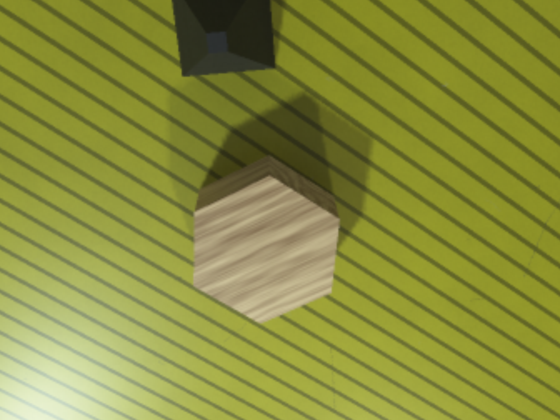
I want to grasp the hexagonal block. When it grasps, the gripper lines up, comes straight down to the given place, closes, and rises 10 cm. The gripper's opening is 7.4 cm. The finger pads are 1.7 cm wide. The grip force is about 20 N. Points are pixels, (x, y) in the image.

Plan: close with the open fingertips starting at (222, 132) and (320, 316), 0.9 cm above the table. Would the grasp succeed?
Yes
